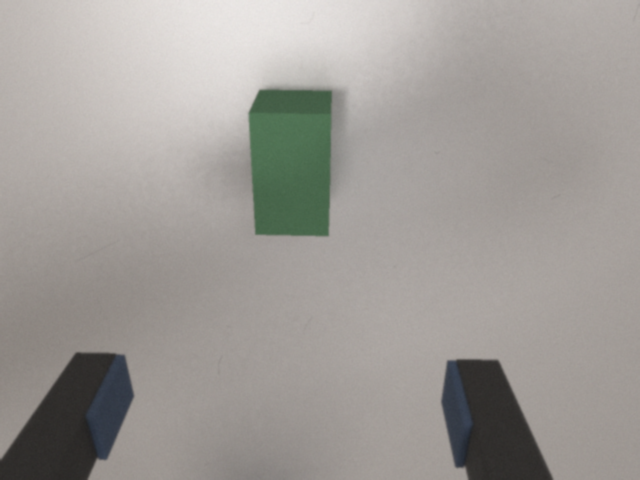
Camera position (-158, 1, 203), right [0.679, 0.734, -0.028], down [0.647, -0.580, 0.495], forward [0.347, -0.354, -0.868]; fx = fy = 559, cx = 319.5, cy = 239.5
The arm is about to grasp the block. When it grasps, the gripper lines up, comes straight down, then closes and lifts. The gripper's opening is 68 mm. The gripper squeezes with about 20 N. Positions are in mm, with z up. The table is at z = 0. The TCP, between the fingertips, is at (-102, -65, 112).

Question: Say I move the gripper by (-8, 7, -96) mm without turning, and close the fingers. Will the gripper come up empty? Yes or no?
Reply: No
